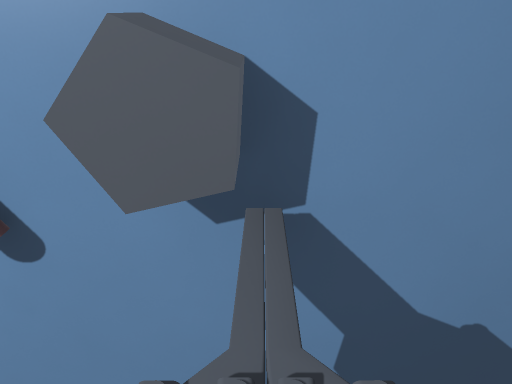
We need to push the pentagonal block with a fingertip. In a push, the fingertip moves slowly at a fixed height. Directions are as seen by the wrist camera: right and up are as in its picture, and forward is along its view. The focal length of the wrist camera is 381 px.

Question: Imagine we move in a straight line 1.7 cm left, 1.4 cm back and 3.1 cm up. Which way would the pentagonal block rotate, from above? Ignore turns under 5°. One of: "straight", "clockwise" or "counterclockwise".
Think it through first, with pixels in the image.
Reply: The push goes from [264, 236] to [205, 133].
In the image, it goes mostly up.
The center of mass is at [163, 113].
The push's line passes right of the center of mass.
Pushing up, right of the center of mass, turns it counterclockwise.
Answer: counterclockwise
